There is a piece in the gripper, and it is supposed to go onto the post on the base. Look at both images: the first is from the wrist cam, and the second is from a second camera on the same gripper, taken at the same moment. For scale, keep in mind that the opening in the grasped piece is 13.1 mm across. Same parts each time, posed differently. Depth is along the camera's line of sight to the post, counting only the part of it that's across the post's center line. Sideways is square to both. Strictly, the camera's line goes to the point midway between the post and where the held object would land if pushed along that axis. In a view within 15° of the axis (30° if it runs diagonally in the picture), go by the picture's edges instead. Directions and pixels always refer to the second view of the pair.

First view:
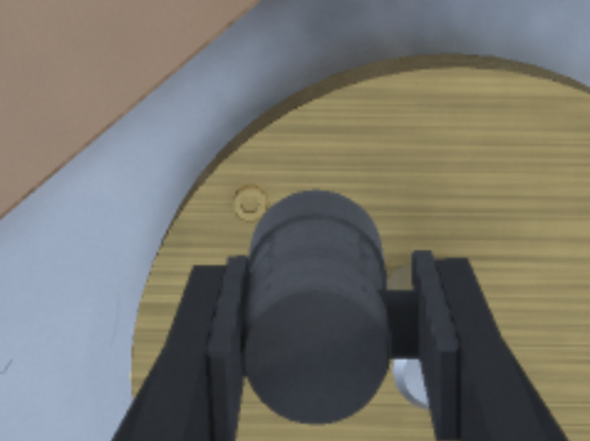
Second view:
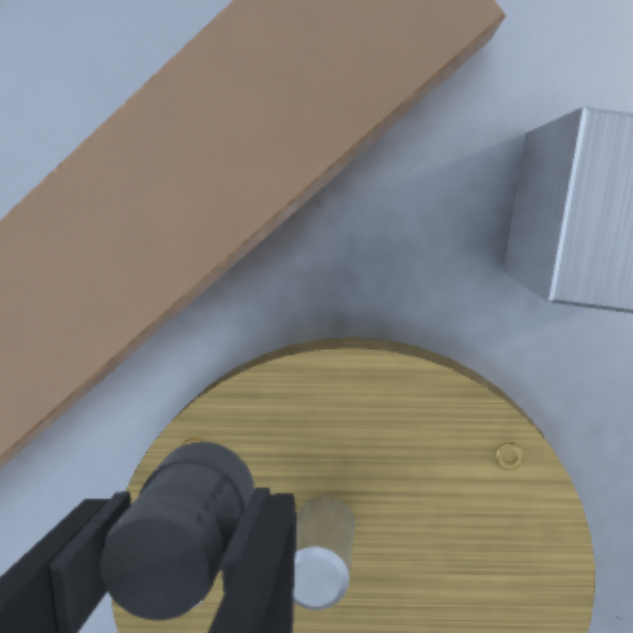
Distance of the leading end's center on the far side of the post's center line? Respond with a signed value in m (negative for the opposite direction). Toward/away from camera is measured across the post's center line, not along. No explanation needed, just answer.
-0.0130
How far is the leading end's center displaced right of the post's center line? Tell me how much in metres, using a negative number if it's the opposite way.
-0.0230
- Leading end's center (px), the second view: x=204, y=490

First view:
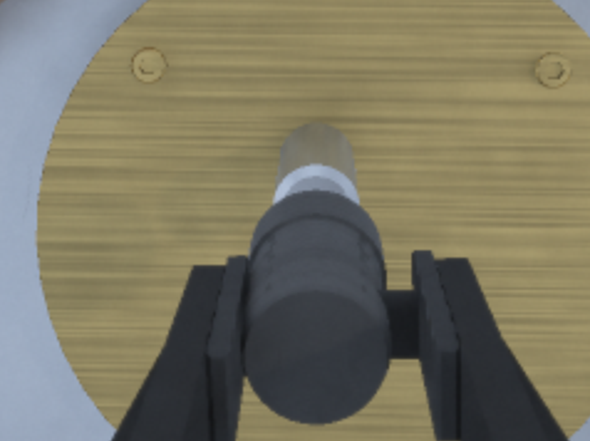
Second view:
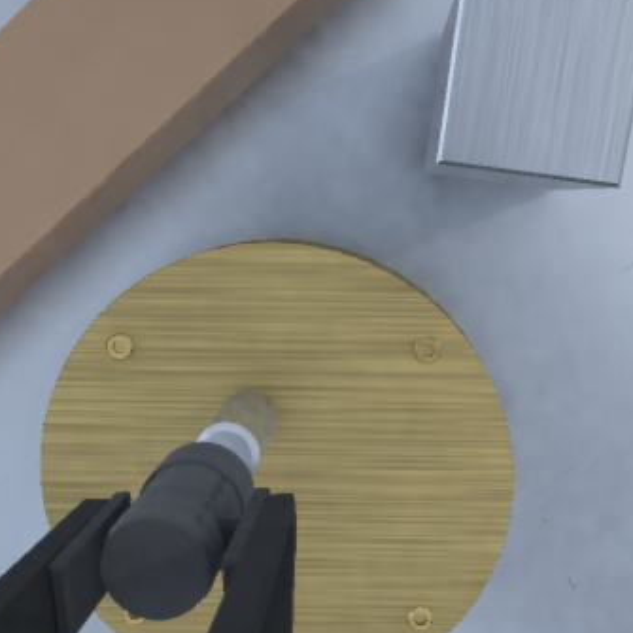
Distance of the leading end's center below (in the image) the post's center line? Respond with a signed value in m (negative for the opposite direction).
0.0000
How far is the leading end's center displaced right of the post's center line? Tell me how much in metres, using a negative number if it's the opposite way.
0.0000
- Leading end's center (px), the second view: x=204, y=490
